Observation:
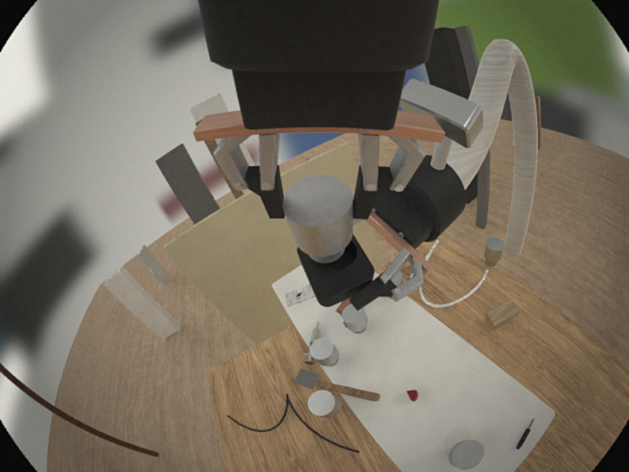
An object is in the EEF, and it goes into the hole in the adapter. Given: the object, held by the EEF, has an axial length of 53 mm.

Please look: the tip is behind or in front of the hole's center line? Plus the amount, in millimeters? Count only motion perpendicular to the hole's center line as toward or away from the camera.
0.6 mm behind
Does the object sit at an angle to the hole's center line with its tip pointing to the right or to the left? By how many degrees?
1 deg right
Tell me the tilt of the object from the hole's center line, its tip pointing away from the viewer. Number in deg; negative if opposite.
0
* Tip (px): (325, 246)
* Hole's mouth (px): (337, 251)
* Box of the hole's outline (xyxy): [318, 235, 356, 269]
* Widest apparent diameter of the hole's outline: 38 px
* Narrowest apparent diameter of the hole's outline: 33 px
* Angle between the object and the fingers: 7 deg
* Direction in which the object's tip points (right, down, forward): [0.14, 0.56, 0.81]
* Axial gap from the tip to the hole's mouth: 8.8 mm
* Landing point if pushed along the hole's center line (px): (326, 252)
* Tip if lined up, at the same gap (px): (337, 246)
